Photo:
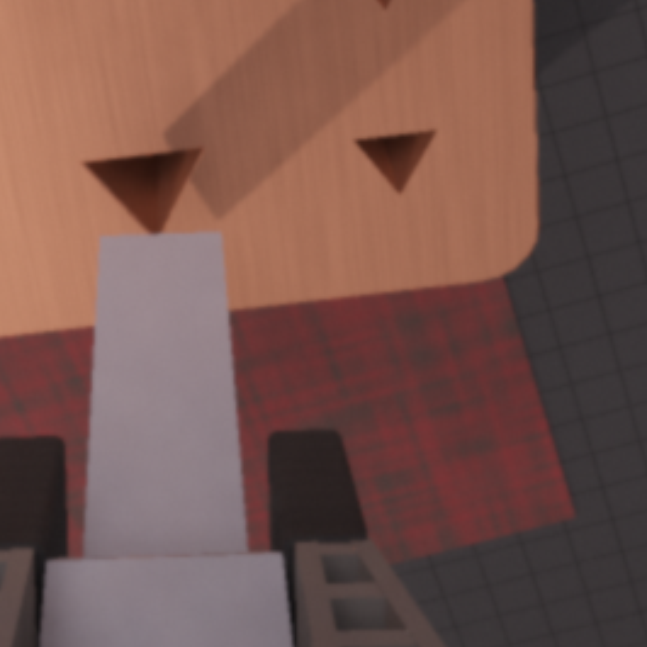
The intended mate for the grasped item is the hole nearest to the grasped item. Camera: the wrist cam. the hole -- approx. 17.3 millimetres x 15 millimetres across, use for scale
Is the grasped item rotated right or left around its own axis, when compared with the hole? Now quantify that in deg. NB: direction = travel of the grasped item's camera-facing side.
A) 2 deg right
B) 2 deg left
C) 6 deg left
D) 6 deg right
D
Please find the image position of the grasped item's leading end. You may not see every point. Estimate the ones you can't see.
[161, 257]
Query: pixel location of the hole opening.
[148, 185]
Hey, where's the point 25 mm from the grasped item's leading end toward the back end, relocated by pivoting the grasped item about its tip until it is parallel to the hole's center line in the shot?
[162, 390]
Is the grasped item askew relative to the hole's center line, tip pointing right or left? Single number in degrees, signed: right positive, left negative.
0
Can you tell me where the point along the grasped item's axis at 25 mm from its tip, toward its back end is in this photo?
[163, 395]
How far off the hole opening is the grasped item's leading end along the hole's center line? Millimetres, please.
8.4 mm
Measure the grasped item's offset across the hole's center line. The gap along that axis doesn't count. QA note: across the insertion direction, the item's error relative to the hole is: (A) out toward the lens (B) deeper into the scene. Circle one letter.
B
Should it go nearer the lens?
Yes
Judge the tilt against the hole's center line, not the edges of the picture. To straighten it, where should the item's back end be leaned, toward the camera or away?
It should be leaned toward the camera.
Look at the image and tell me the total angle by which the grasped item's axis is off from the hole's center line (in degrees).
2
